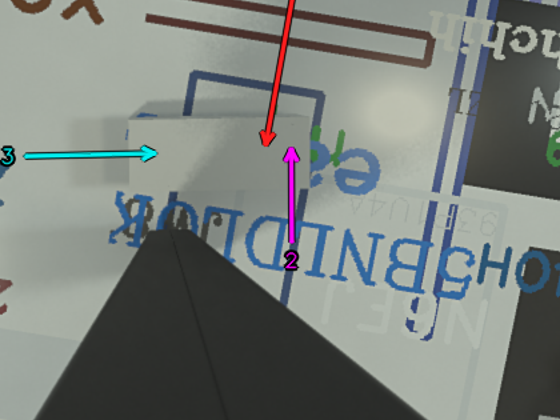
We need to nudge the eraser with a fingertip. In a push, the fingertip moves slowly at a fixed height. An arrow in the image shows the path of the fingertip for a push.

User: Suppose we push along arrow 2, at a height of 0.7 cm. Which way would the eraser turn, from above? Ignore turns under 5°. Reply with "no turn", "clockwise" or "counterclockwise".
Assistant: counterclockwise
